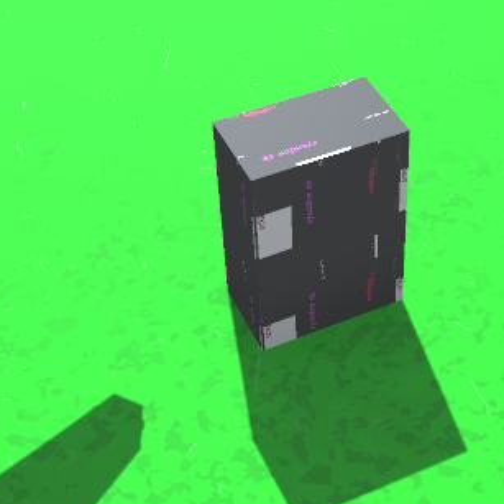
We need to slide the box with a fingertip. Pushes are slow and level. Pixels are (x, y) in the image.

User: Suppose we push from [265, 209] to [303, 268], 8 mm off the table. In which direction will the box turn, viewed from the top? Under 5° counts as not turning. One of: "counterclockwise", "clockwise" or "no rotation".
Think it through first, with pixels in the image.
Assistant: In the image, it goes mostly down.
The center of mass is at [312, 215]. Projected to the push's height, it's at [314, 283].
The push's line passes through the center of mass.
Pushing down, through the center of mass, slides it with almost no turn.
Answer: no rotation
